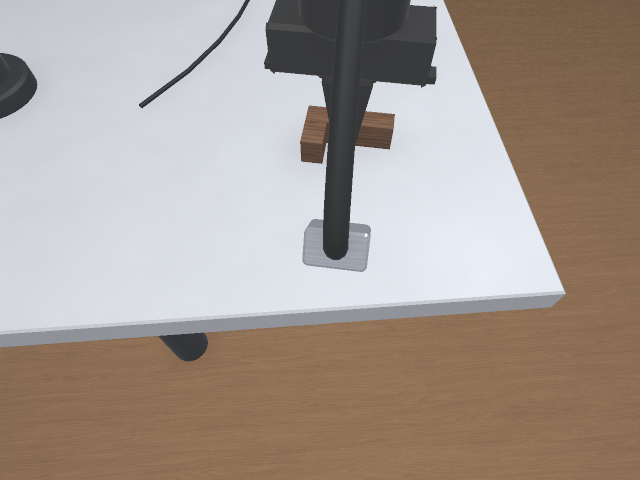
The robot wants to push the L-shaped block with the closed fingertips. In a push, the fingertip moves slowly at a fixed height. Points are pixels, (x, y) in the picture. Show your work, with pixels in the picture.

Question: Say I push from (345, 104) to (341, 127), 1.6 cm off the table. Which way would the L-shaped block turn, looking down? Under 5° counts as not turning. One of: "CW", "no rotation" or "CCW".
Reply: Center of mass: (340, 131)
The line of the push goes through the center of mass.
That leaves almost no lever to turn it.
Answer: no rotation
